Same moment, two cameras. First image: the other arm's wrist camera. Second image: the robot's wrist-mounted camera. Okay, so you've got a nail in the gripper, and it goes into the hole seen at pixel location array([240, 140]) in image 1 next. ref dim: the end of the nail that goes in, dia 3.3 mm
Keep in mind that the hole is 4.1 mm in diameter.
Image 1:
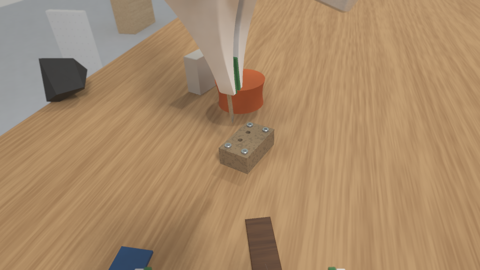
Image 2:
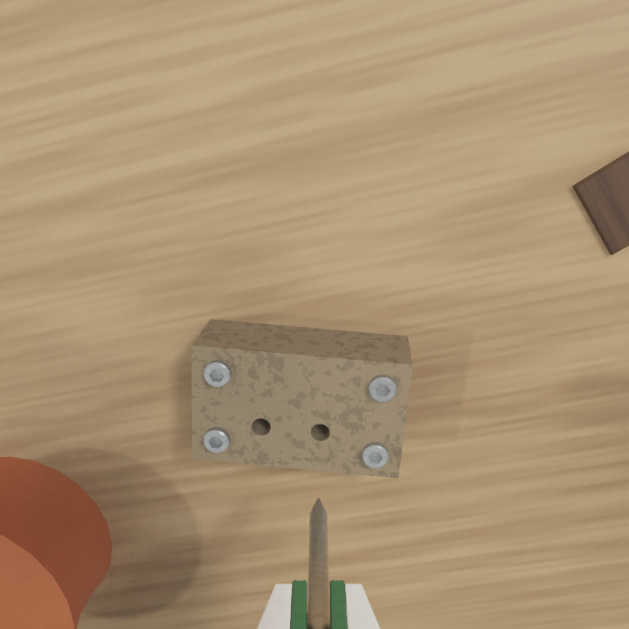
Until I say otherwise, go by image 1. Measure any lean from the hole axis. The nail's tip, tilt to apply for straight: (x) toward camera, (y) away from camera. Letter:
x
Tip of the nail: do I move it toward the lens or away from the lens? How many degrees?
Toward the lens, 3°
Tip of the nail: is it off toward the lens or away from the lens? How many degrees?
Away from the lens, 3°
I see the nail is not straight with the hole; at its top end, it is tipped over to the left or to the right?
It is tipped to the left.
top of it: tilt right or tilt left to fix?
right
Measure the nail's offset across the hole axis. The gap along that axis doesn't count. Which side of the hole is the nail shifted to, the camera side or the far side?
The far side, 2.2 mm.
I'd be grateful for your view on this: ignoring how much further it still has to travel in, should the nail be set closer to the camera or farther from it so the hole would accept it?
closer
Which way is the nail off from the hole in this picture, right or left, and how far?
Left, 5.1 mm
